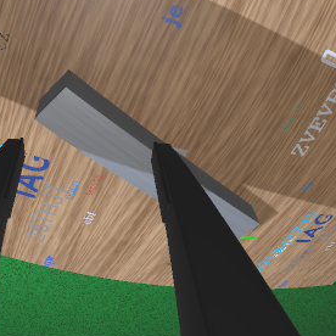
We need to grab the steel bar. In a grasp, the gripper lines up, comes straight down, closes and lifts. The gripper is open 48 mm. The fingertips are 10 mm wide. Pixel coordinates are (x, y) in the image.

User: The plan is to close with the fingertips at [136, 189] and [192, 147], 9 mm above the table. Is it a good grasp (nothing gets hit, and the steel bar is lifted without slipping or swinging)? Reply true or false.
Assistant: true
